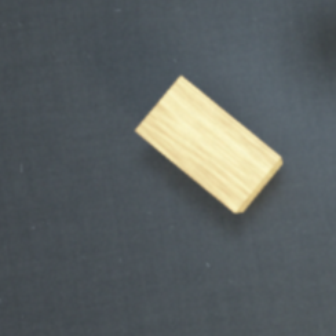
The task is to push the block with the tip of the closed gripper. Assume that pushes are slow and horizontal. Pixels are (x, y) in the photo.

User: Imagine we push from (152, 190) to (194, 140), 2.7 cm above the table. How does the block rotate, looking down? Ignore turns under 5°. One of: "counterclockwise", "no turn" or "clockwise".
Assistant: clockwise
